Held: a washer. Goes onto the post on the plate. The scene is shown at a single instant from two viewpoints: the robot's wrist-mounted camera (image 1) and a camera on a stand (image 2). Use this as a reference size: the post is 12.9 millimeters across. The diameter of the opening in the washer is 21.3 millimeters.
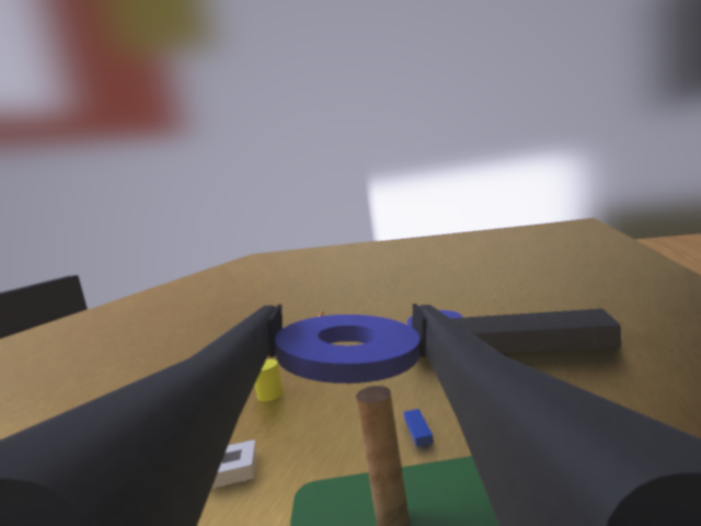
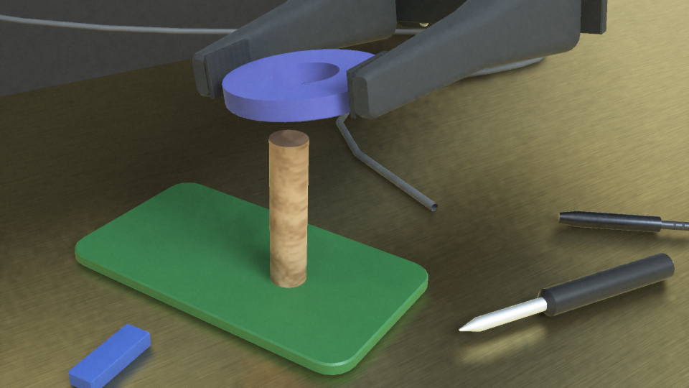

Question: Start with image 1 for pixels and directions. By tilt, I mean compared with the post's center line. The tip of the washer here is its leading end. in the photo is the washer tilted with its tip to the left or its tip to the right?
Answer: left

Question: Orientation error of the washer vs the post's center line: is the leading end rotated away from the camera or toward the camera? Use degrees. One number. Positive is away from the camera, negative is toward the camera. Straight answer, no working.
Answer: 0
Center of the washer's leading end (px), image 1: (347, 352)
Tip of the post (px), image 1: (373, 394)
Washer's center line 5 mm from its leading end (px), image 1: (347, 338)
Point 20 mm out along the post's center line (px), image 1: (365, 342)
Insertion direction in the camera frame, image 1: [0.15, 0.97, 0.17]
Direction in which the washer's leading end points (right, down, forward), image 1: [0.00, 0.99, 0.16]
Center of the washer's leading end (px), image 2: (307, 93)
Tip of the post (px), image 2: (288, 138)
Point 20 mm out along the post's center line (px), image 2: (289, 80)
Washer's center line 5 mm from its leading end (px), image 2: (305, 77)
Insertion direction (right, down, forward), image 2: [-0.04, 0.87, 0.49]
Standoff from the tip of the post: 17.4 mm
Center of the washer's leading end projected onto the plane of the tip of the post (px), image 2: (306, 144)
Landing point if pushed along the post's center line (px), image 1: (354, 396)
